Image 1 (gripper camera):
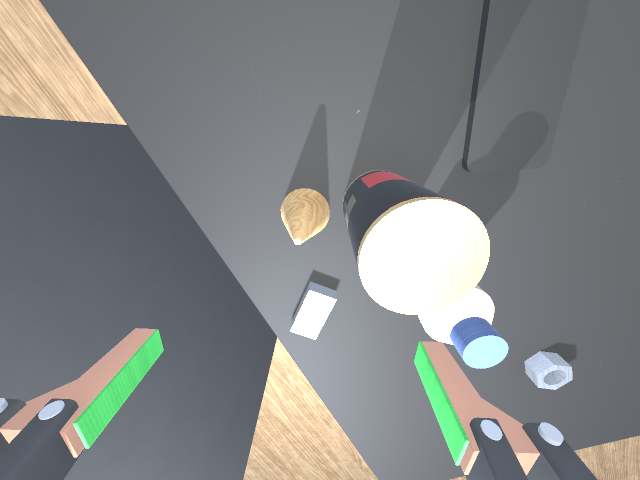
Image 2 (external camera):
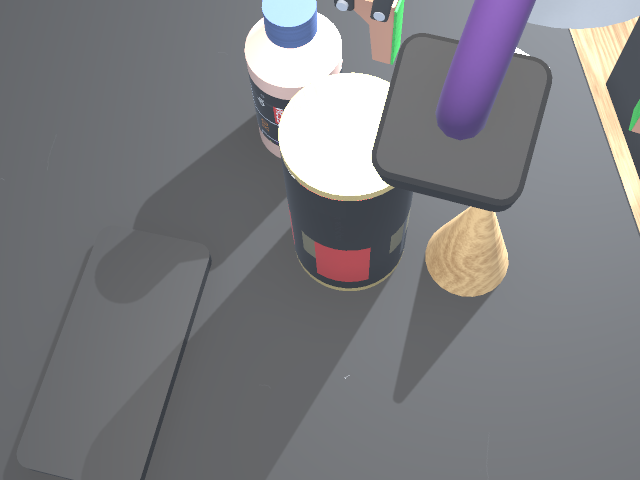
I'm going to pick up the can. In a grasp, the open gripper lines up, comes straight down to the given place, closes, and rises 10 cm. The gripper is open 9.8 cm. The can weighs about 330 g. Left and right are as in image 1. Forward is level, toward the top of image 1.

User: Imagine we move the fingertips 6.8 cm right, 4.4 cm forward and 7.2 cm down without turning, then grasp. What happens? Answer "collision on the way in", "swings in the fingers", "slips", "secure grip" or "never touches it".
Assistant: slips

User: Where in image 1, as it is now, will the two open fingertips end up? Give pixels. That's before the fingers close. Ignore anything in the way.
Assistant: (333, 190) and (501, 198)

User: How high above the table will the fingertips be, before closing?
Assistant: 9.1 cm

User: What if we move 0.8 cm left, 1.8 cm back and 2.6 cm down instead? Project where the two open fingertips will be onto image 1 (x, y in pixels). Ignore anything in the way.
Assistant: (184, 328) and (377, 337)

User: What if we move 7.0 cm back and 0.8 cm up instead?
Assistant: (188, 470) and (399, 479)

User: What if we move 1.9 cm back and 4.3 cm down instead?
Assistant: (215, 309) and (385, 317)

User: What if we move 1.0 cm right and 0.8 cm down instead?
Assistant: (197, 325) and (434, 336)
